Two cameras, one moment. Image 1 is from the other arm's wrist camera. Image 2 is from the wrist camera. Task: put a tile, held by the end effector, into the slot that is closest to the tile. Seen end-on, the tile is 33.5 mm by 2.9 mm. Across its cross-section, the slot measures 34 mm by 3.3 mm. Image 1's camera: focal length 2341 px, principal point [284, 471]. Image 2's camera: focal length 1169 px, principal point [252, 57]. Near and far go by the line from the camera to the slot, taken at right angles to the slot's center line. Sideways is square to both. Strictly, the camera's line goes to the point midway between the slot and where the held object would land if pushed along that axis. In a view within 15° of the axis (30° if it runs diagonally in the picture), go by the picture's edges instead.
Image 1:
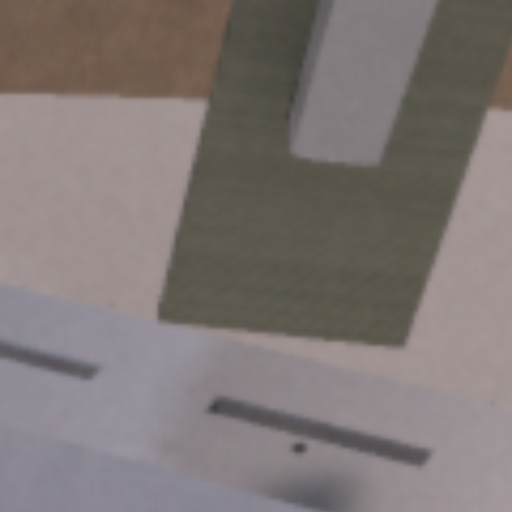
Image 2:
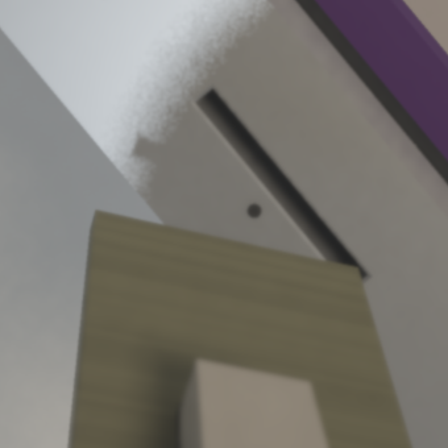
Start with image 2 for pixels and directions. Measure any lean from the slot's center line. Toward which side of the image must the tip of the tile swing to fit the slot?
Right

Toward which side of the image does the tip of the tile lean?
Left

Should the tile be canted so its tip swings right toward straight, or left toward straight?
Right

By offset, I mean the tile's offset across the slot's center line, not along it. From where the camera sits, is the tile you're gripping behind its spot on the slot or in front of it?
Behind

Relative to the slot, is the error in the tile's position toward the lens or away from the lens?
Away from the lens

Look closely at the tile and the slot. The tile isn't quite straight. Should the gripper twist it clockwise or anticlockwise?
clockwise

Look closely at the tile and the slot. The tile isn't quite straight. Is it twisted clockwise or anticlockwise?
anticlockwise

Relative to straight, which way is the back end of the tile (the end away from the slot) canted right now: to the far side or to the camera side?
Far side

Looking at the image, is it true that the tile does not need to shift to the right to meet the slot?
No
